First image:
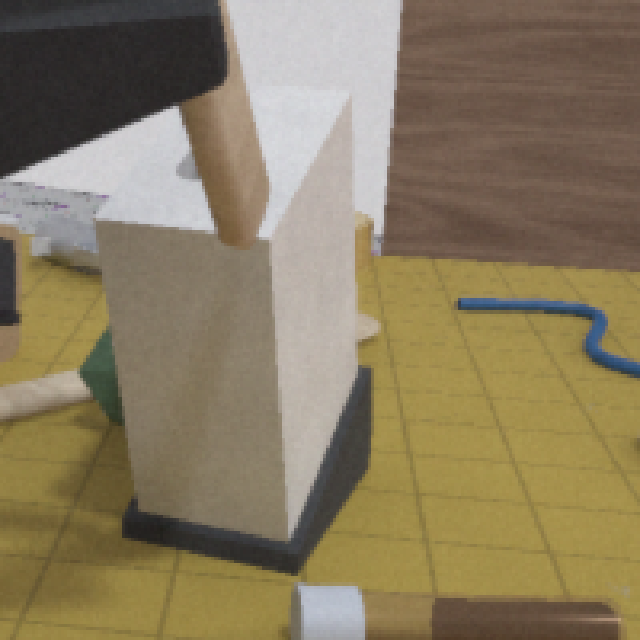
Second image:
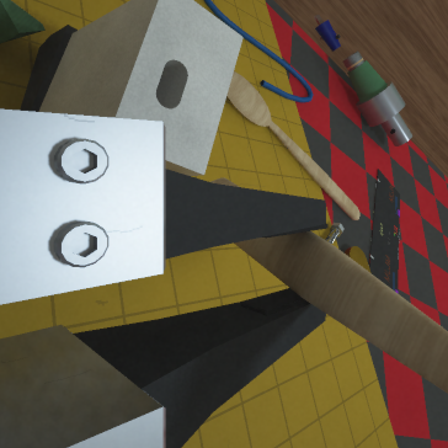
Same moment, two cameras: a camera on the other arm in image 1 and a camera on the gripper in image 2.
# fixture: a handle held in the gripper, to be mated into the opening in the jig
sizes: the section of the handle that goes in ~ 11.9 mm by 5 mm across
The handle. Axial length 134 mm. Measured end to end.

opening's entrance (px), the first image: [205, 158]
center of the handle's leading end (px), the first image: [249, 228]
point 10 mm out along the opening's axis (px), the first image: [200, 100]
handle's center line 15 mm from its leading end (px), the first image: [229, 156]
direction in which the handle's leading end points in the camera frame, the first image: [0.24, 0.56, 0.79]
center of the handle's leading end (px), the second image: [207, 193]
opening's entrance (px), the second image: [172, 84]
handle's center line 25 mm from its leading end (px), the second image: [258, 229]
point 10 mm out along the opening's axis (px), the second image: [194, 77]
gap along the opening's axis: 5.1 mm
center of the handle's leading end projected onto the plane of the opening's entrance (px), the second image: [196, 193]
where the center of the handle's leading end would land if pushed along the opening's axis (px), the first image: [251, 260]

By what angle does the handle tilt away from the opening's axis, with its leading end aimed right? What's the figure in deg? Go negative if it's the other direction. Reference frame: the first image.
7

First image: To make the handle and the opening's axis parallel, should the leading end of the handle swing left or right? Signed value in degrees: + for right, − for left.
-7

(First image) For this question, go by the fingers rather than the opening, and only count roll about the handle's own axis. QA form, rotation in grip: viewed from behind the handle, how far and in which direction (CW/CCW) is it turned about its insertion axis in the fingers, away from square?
22° CW

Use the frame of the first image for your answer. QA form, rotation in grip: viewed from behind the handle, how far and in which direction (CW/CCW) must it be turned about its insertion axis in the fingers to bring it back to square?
22° CCW

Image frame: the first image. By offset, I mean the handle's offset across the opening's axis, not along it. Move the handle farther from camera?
Yes

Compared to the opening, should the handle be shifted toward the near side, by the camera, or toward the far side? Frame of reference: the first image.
Toward the far side, 29.8 mm.

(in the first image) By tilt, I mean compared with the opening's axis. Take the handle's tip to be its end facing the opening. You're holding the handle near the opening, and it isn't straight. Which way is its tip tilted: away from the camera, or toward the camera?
away

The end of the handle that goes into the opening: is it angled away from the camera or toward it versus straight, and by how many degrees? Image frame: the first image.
Away from the camera, 21°

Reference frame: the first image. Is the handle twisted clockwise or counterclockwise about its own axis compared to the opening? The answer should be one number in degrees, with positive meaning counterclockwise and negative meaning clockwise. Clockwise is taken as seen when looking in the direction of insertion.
-2
